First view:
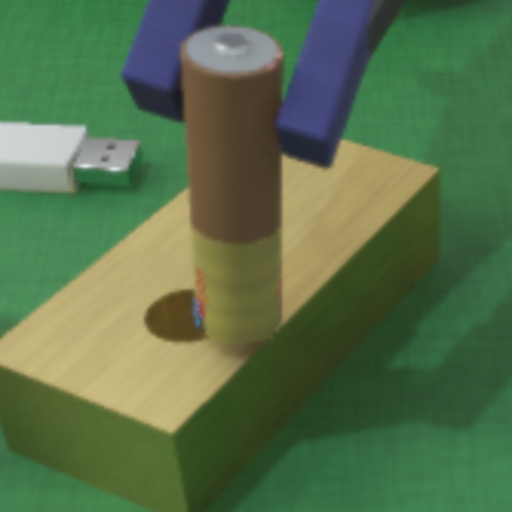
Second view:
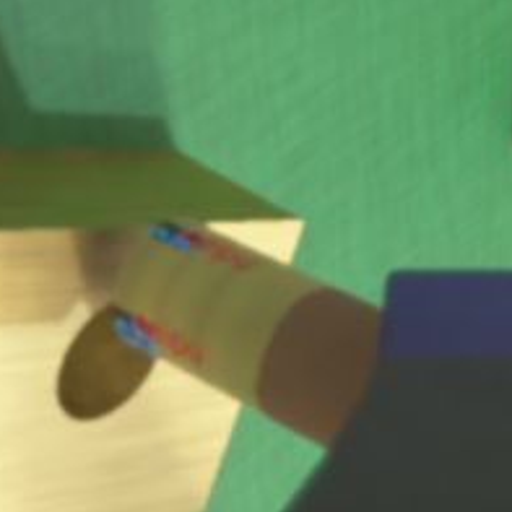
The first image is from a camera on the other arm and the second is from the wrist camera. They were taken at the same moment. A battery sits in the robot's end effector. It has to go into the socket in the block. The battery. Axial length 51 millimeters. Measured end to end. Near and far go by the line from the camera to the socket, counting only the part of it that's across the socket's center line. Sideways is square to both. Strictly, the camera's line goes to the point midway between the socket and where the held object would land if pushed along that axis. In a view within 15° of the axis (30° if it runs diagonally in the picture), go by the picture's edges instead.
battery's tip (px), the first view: (239, 317)
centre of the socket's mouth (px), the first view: (188, 315)
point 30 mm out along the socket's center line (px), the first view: (163, 165)
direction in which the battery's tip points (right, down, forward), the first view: [-0.10, 0.72, 0.69]
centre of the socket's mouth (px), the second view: (112, 358)
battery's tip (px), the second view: (162, 281)
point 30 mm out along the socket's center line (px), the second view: (317, 497)
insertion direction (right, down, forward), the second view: [-0.78, -0.38, 0.50]
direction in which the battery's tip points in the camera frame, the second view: [-0.79, -0.30, 0.54]
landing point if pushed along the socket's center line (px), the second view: (141, 267)
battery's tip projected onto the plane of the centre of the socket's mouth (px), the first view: (241, 333)

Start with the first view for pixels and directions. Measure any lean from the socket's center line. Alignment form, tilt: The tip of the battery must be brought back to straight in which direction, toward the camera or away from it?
The tip must be brought back 2.1° toward the camera.

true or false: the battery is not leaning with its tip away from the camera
false

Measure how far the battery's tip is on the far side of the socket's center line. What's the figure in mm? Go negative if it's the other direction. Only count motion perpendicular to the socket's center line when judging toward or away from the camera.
-7

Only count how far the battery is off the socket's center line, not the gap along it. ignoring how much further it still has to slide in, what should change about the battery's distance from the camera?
make it farther

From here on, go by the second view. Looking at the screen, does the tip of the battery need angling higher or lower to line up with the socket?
Higher

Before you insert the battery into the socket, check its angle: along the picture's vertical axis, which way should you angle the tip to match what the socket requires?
Up

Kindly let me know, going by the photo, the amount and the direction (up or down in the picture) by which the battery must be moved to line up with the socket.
Down, 10 mm

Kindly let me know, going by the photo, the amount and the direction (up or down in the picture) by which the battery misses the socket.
Up, 10 mm

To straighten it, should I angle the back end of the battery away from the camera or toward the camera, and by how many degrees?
Away from the camera, 3.4 degrees

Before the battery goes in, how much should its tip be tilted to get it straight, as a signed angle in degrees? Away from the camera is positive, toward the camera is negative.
-3.4°
